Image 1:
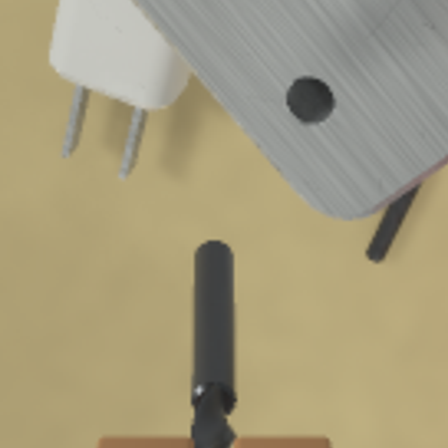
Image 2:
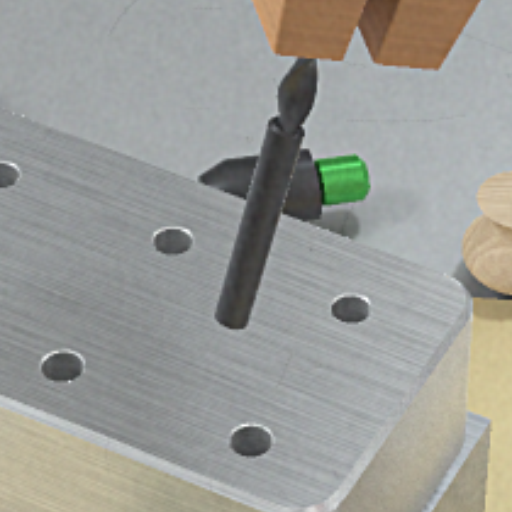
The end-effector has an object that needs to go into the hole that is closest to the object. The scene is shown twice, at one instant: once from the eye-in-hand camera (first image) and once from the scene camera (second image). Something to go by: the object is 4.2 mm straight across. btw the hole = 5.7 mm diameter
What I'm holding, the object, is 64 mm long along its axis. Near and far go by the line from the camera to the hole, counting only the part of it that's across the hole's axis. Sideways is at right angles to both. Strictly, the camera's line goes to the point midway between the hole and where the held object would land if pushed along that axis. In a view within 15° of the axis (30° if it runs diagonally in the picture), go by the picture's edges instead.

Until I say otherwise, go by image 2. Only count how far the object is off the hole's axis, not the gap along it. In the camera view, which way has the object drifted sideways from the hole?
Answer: To the left

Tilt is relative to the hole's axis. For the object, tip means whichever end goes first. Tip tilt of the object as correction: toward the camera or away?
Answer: As correction, the tip should be tilted 6° away from the camera.

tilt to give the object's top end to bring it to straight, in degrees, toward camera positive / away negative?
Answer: +6°

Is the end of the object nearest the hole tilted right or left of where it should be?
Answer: left

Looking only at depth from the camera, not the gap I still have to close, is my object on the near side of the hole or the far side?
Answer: It's on the near side.

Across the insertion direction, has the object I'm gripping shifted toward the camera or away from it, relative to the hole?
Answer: It has shifted toward the camera.

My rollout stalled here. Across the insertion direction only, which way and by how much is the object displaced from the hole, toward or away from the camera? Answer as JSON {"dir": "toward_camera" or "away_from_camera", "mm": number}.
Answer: {"dir": "toward_camera", "mm": 6.0}
